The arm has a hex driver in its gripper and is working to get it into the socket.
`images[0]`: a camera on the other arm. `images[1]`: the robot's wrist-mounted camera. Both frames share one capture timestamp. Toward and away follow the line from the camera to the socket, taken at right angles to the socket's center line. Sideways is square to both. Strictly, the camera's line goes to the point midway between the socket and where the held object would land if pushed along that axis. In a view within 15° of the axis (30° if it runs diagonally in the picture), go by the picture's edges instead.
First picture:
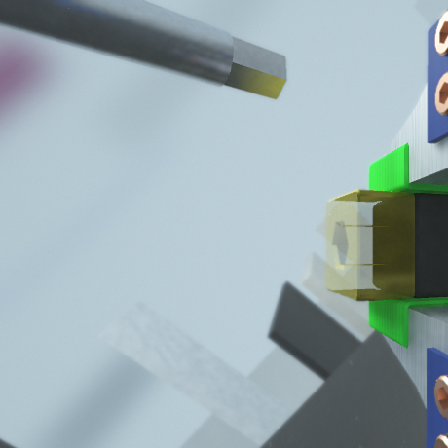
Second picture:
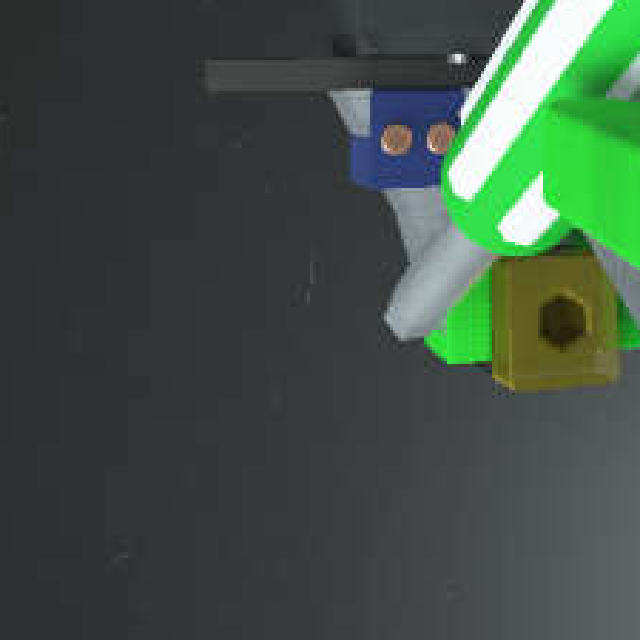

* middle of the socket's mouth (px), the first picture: (339, 245)
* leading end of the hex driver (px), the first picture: (277, 77)
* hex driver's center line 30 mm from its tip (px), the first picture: (67, 9)
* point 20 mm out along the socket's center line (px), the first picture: (235, 245)
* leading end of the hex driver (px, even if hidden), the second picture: (410, 314)
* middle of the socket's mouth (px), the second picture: (565, 320)
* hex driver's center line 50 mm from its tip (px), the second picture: (490, 211)
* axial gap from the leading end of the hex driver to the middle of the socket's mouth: 13.1 mm
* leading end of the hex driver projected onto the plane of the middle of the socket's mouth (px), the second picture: (393, 304)
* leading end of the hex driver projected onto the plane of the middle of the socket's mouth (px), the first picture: (347, 88)
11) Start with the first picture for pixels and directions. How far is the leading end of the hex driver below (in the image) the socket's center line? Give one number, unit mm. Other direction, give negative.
-30.3
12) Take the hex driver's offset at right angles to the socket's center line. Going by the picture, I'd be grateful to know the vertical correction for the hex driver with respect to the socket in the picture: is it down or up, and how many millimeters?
Down, 30.3 mm
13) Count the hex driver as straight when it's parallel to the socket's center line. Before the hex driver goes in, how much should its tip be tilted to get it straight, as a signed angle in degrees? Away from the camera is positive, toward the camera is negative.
-20°
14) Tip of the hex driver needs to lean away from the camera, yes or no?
No
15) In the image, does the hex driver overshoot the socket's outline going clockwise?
Yes.
